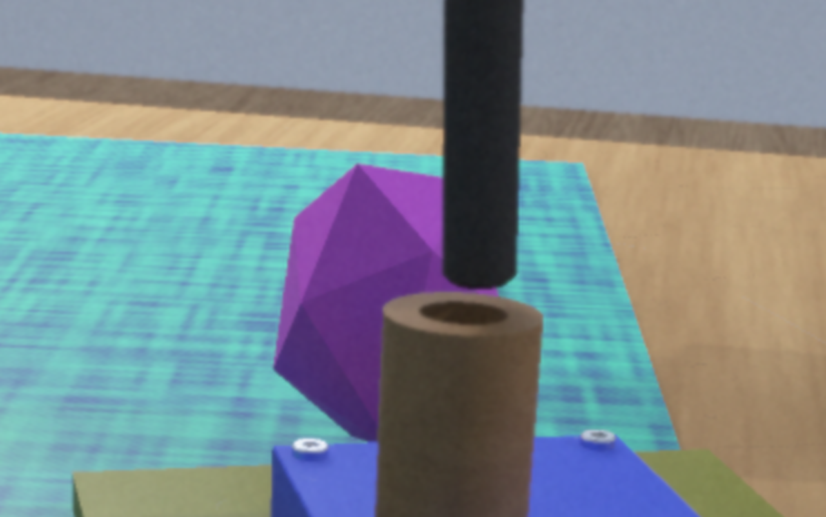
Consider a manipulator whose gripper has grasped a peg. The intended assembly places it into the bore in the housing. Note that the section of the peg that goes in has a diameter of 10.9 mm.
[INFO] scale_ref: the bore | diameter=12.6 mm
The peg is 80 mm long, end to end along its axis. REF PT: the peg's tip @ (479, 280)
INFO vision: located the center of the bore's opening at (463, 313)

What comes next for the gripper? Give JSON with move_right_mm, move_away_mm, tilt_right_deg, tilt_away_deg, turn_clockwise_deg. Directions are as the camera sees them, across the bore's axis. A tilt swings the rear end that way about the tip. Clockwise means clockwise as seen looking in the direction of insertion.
{"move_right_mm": -2.0, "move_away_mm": -7.2, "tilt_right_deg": 3, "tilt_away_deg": 4, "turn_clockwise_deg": 0}
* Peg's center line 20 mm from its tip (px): (481, 142)
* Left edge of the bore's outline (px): (418, 310)
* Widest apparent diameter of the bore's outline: 89 px
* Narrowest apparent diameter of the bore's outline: 23 px
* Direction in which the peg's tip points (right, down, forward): [0.00, 0.90, 0.44]
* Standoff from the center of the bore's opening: 3.0 mm
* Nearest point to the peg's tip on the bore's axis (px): (464, 292)
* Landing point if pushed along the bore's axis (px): (477, 300)
